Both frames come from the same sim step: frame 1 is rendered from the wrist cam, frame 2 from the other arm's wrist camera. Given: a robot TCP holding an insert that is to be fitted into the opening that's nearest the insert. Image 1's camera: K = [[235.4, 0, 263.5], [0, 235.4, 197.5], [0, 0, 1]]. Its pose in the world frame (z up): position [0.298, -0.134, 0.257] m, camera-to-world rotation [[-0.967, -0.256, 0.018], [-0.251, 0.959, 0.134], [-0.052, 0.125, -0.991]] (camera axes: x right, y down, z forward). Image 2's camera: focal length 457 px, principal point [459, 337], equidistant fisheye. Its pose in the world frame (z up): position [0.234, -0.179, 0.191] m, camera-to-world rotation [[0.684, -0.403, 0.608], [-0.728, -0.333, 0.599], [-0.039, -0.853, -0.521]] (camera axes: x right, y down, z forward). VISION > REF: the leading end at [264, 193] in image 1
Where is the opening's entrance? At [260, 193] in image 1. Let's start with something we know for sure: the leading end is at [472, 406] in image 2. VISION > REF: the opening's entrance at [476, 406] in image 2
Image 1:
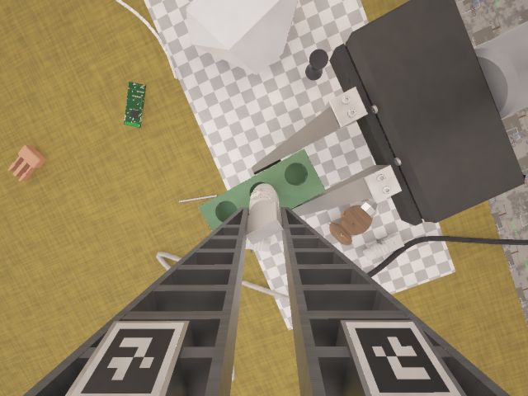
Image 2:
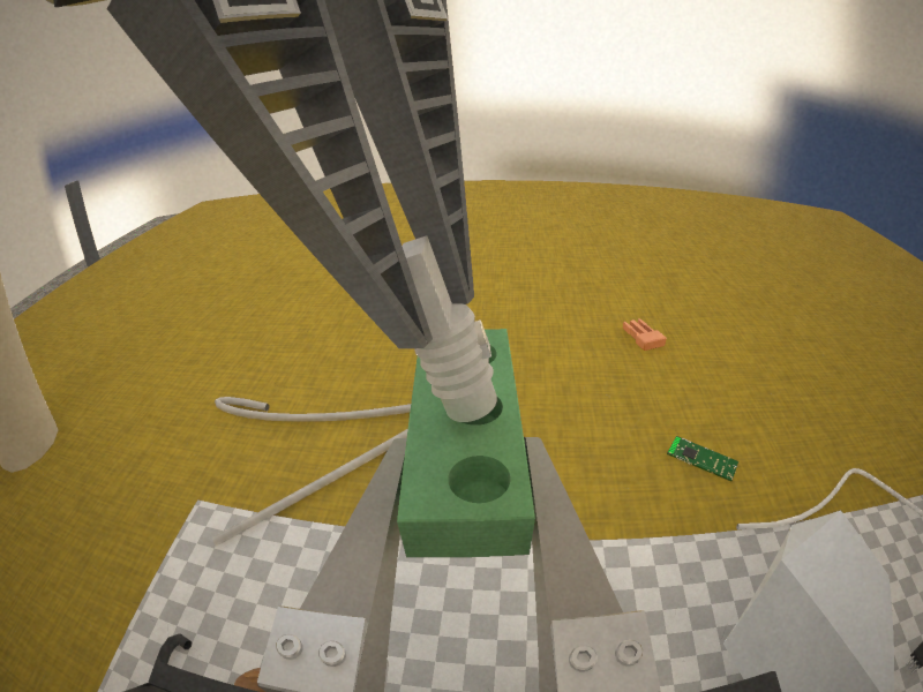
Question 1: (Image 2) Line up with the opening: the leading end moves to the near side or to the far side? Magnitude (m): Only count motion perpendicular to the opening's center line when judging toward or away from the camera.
0.0020 m to the far side
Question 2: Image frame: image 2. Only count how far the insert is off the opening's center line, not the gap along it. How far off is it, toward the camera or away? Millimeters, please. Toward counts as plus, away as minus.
+2.0 mm
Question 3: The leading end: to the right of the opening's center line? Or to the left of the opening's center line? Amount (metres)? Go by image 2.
0.0010 m left
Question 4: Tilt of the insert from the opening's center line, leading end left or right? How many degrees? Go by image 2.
16 degrees right
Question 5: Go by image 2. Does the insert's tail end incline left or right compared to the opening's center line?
Left
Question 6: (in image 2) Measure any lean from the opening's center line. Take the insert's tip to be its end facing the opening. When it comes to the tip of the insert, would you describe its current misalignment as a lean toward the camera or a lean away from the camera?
Toward
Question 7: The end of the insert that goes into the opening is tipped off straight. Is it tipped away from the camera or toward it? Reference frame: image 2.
toward
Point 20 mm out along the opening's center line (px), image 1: [259, 196]
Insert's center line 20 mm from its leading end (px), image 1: [264, 208]
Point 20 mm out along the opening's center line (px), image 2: [474, 344]
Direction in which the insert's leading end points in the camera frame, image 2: [0.31, 0.86, 0.41]
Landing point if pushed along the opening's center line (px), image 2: [472, 412]
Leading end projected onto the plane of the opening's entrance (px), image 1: [264, 193]
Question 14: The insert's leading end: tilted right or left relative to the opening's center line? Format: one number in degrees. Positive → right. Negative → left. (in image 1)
-2
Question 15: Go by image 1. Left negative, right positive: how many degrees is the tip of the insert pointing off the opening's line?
-2°
